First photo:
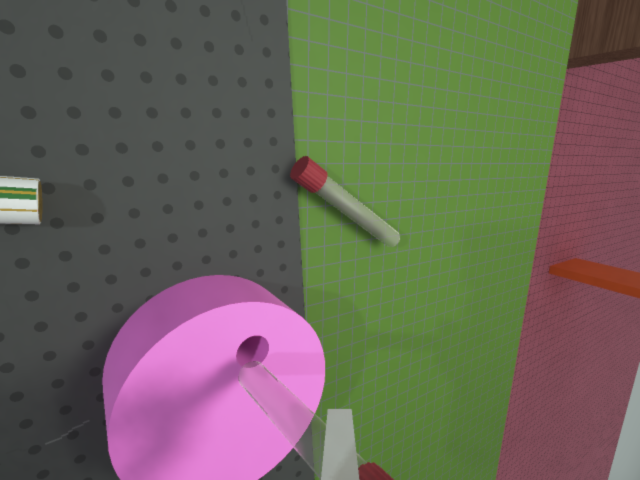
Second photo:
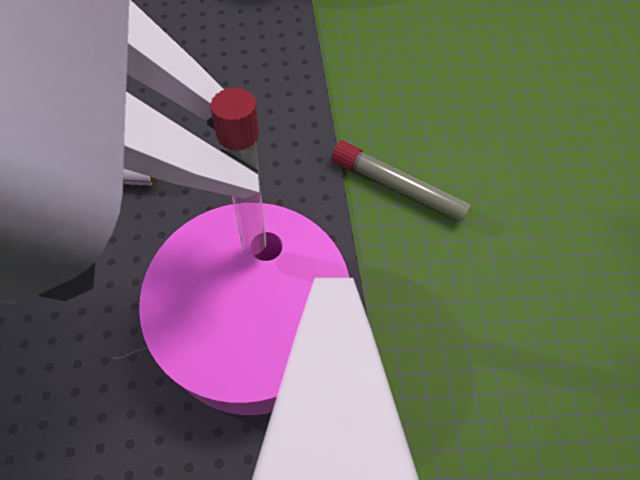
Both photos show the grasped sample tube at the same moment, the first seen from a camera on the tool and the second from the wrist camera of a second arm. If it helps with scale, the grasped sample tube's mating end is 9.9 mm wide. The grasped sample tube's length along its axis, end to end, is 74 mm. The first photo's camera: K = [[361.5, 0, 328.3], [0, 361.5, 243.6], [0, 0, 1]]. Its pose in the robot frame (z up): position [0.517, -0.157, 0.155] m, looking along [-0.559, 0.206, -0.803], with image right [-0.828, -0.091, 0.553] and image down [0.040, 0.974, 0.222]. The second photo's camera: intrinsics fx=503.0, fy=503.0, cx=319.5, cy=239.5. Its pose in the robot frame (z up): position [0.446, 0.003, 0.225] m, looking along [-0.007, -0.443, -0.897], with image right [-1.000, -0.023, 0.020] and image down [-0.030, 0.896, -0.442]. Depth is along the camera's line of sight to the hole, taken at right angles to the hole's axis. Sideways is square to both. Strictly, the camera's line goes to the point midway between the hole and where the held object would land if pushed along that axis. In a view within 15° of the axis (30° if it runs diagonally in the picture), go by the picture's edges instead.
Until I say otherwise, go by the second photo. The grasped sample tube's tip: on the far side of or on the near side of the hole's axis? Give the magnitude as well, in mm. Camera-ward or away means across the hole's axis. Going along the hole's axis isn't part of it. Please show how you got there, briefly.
The second photo: tip at (253, 244), hole at (266, 246)
The first photo: tip at (250, 373), hole at (253, 351)
Let g be the gap along the axis, d the offset away from the second photo's camera, and s the offset to the right in the second photo
s ≈ -4.8 mm
In the second photo it looks 1.5 mm out along the axis: 0.44 g + 0.9 d + 0.02 s = 1.5
In the first photo it looks 5.2 mm out along the axis: 0.6 g - 0.75 d + 0.29 s = 5.2
Solving: g = 8.2 mm, d = -2.2 mm
Answer: 2.2 mm to the near side

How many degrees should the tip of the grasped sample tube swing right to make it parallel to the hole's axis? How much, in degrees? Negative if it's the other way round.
2

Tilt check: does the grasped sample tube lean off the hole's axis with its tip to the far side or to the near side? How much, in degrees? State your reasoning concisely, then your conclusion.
If it were straight, the grasped sample tube would be seen about 26° from end-on
It's seen about 32° from end-on
Its rear end leans 32 - 26 = 6° to the far side, so its tip points to the near side
Answer: 6 deg to the near side

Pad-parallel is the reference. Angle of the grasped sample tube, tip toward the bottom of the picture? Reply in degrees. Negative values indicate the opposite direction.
7
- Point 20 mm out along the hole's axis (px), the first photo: (275, 379)
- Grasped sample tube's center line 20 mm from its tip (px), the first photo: (275, 399)
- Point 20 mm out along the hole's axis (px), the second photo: (262, 223)
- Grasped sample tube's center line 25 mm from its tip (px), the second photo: (248, 207)
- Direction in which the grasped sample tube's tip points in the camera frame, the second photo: [-0.04, 0.53, 0.85]
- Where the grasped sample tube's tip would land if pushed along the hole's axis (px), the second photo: (255, 253)
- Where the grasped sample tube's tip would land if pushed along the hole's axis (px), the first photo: (242, 362)

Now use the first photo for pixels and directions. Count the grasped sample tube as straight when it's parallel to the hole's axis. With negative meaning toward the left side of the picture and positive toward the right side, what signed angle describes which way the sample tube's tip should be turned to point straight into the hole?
+4°

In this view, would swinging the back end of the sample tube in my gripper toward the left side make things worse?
No

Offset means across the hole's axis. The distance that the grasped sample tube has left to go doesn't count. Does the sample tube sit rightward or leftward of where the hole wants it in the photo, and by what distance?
Leftward, 5.3 mm

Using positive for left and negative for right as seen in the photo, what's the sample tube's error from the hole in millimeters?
+5.3 mm

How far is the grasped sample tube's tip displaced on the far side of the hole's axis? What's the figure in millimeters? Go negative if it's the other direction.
0.5

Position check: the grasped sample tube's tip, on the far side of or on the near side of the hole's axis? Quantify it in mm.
0.5 mm to the far side
